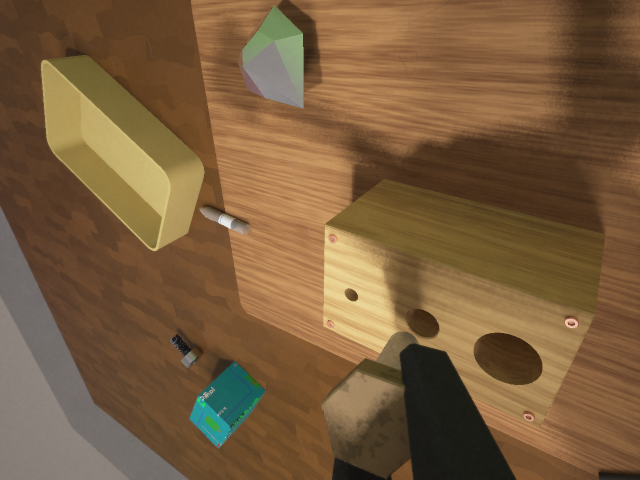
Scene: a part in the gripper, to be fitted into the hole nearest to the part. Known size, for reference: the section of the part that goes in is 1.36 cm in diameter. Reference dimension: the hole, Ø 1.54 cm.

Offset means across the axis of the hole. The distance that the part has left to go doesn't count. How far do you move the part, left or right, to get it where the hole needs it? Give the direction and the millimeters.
1.4 mm right
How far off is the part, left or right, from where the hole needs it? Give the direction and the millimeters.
1.4 mm left
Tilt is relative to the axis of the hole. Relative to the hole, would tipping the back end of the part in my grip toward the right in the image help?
No
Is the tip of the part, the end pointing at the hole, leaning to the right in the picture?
No
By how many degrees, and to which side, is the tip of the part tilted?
3° to the left
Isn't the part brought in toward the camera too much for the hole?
No
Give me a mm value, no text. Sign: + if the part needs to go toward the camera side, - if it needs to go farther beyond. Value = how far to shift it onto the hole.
5.3
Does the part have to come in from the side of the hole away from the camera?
Yes
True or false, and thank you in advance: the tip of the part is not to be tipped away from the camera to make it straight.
True
